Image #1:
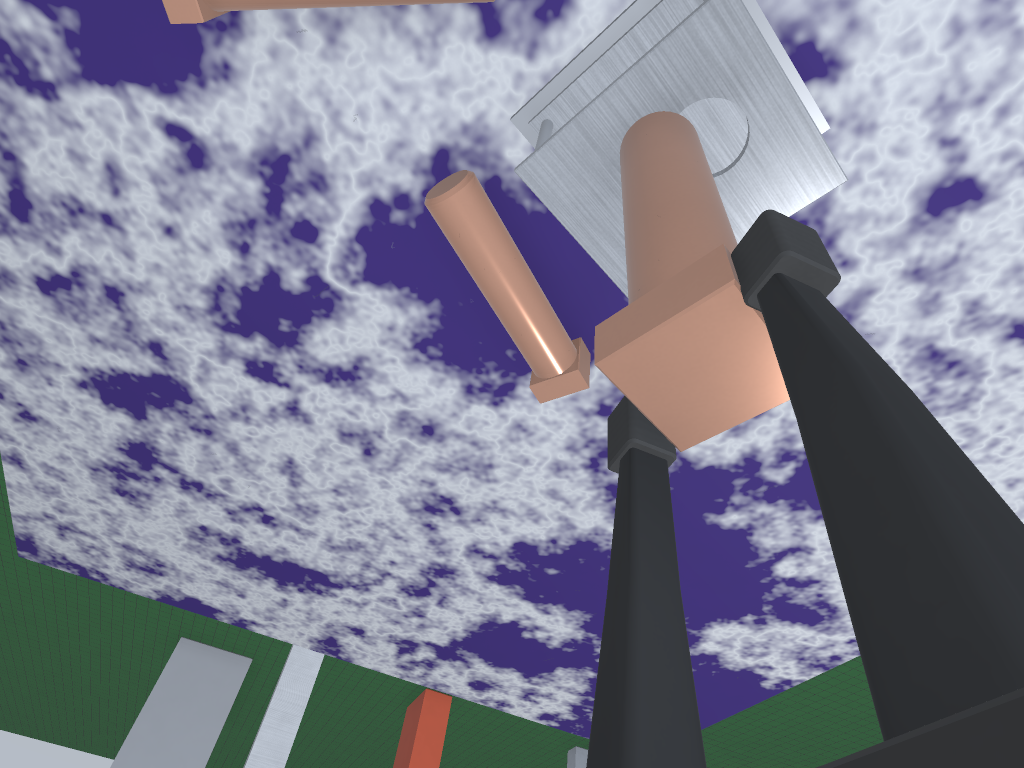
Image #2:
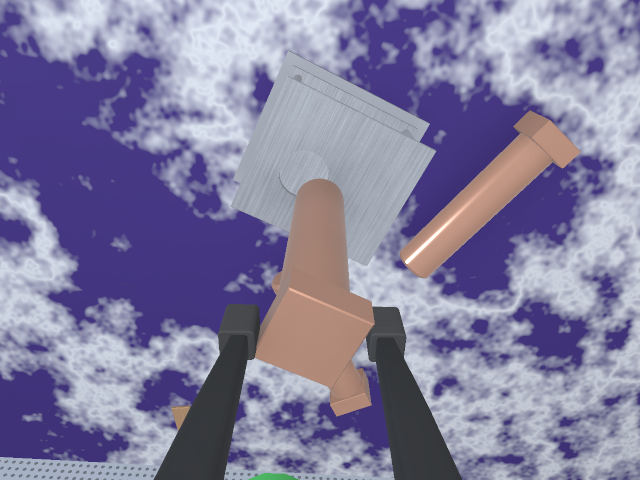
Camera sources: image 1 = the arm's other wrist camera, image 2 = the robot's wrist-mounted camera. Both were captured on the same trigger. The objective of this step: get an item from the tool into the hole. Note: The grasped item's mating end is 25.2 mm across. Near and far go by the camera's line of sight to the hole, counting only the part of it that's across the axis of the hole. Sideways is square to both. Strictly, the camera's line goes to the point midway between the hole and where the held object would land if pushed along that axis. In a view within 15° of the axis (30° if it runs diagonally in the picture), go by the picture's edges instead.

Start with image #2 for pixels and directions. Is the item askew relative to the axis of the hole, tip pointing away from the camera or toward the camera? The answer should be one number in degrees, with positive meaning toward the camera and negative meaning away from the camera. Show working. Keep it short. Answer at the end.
If it were straight, the item would be seen about 21° from end-on
It's seen about 21° from end-on
Its back end leans 21 - 21 = 0°
Answer: 0
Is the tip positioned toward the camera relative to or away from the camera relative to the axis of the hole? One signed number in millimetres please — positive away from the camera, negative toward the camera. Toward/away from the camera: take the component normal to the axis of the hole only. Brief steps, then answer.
Image #2: tip at (319, 200), hole at (303, 174)
Image #1: tip at (658, 150), hole at (707, 140)
Let g be the gap along the axis, d the offset away from image #2's camera, and s the offset to the right in image #2
s ≈ 8.8 mm
In image #2 it looks 12.4 mm out along the axis: 0.31 g + 0.95 d - 0.05 s = 12.4
In image #1 it looks -3.5 mm out along the axis: 0.36 g - 0.74 d + 0.57 s = -3.5
Solving: g = 2.5 mm, d = 12.7 mm
Answer: +12.7
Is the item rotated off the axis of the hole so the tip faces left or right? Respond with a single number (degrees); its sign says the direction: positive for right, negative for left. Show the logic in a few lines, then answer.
Tip at (319, 200)
50 mm back along its center line: (317, 242)
If it were straight, that would be at (319, 242)
The difference has a component of 2.6 px left
At about 2.33 px/mm, that's 2.6 / 2.33 = 1.1 mm
Its back end leans asin(1.1 / 50) = 1° that way, so its tip points right
Answer: +1
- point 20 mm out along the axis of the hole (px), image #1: (715, 163)
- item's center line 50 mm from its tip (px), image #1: (672, 215)
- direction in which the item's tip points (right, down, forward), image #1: [0.11, -0.64, 0.76]
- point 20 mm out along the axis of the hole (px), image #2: (302, 187)
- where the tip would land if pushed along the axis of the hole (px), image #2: (319, 198)
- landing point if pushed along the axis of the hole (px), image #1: (658, 147)
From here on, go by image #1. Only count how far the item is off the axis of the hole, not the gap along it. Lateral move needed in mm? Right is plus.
15.1 mm
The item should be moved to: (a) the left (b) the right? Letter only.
b
